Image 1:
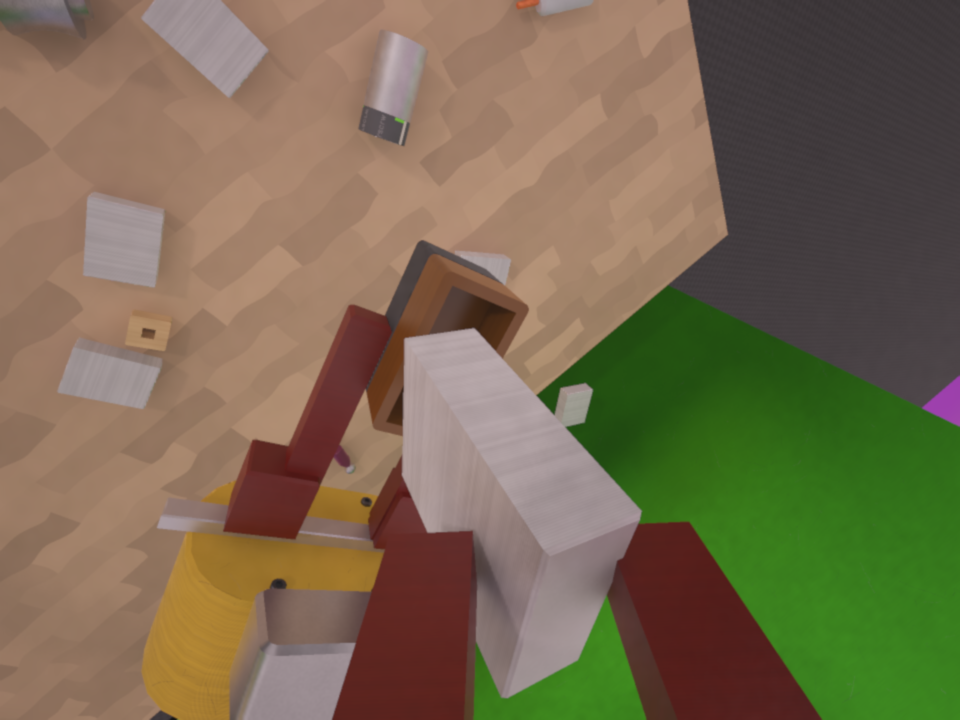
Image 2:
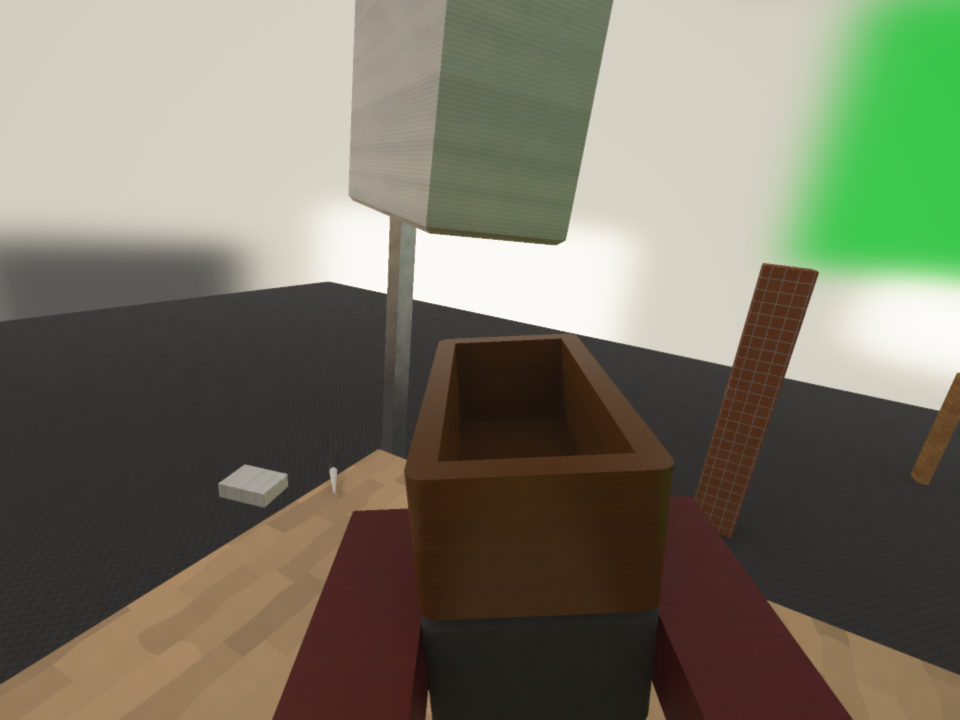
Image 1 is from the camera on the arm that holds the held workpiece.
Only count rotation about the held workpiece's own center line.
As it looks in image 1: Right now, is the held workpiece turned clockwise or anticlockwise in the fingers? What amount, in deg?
clockwise, 11°
